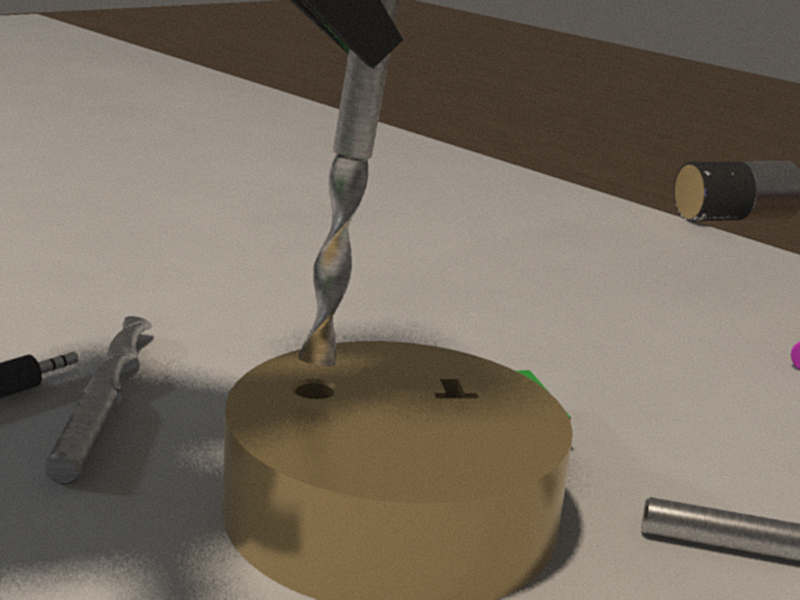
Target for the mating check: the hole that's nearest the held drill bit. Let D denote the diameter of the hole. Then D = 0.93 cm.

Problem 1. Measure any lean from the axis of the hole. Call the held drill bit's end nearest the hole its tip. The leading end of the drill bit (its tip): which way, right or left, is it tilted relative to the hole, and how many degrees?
Left, 6°
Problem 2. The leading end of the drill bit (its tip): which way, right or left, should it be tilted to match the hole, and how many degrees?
Right, 6°
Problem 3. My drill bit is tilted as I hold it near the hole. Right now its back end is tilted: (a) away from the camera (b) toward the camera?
a
